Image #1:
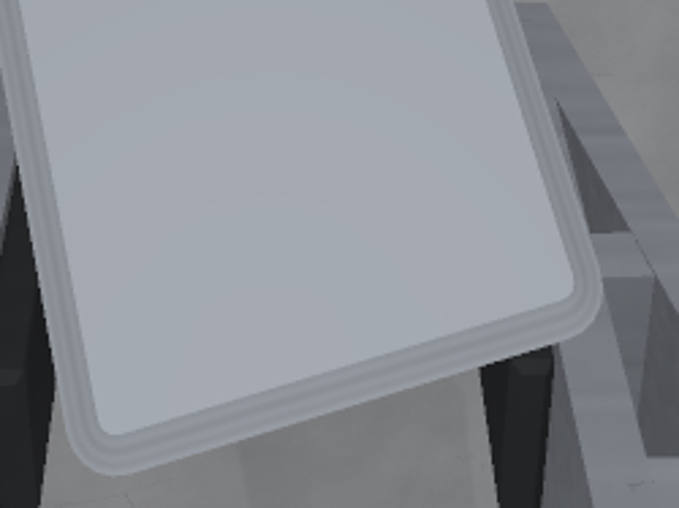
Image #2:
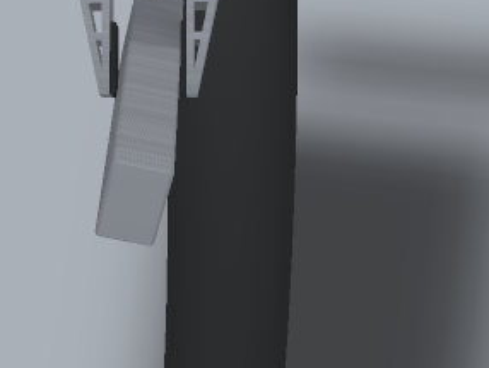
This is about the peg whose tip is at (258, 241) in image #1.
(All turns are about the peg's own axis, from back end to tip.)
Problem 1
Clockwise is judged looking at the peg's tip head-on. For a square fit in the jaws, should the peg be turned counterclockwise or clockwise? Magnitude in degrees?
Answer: 14.1 deg counterclockwise
